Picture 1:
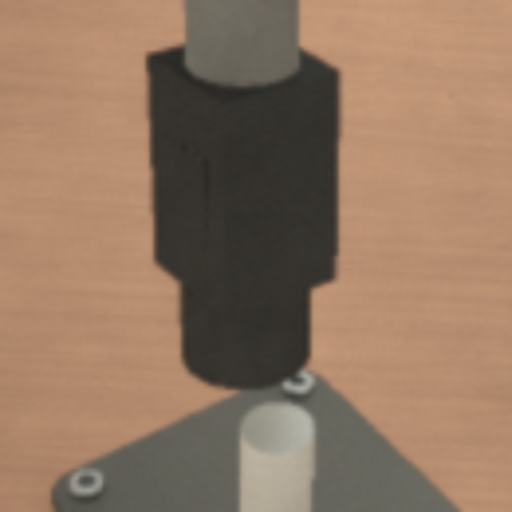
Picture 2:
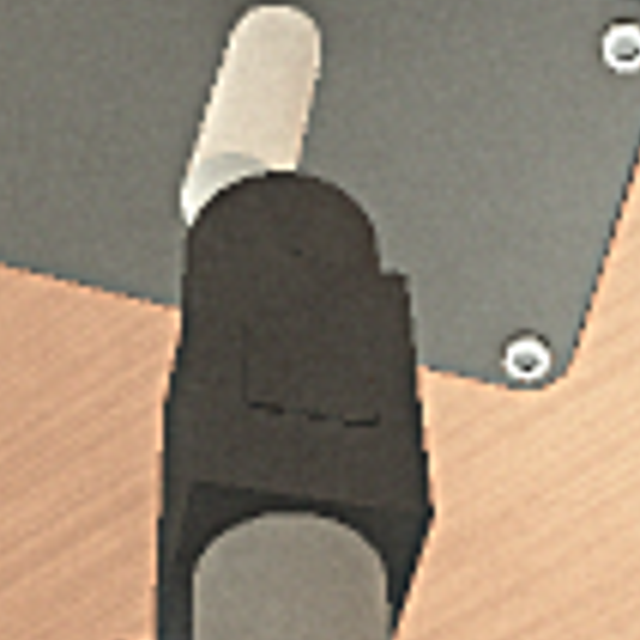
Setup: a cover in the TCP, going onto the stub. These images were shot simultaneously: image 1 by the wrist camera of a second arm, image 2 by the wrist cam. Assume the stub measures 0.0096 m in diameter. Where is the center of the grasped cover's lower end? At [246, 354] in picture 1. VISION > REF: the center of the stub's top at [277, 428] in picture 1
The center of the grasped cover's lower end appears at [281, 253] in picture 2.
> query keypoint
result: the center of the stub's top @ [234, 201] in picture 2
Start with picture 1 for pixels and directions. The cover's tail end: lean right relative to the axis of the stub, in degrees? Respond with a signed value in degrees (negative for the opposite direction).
-1
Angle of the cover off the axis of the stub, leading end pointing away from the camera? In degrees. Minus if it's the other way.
-8
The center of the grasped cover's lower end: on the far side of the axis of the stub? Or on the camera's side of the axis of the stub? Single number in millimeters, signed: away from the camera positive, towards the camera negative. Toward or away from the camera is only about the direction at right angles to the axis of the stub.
3.3
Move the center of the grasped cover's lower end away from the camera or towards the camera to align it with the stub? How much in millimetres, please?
towards, 3.3 mm
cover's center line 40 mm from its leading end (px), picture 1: [243, 71]
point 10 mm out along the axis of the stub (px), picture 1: [278, 371]
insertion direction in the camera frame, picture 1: [-0.10, 0.81, 0.57]
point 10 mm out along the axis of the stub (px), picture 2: [220, 254]
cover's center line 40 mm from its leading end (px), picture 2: [289, 575]
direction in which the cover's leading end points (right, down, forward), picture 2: [-0.12, -0.52, 0.85]
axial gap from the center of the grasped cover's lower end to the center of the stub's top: 10.0 mm
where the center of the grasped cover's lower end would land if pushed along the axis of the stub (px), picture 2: [292, 200]
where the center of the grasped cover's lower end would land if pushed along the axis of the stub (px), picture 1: [246, 410]
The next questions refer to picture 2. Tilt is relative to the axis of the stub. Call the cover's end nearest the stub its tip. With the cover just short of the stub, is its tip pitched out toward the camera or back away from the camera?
Out toward the camera
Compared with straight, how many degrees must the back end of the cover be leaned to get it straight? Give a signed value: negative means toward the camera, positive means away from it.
-4°
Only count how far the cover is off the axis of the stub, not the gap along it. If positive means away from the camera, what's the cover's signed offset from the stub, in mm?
-1.5 mm
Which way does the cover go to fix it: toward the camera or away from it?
Away from the camera, 1.5 mm.
